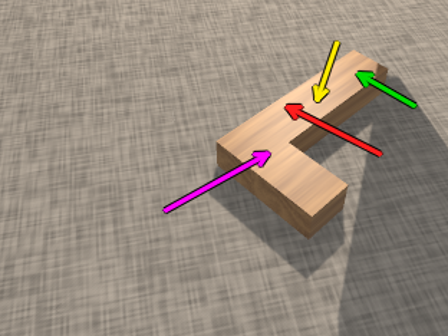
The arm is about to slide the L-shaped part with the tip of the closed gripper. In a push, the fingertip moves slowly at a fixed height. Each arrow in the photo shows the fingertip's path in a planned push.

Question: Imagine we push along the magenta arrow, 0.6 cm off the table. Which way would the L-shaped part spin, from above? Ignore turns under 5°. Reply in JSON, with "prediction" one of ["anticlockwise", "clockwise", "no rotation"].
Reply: {"prediction": "no rotation"}
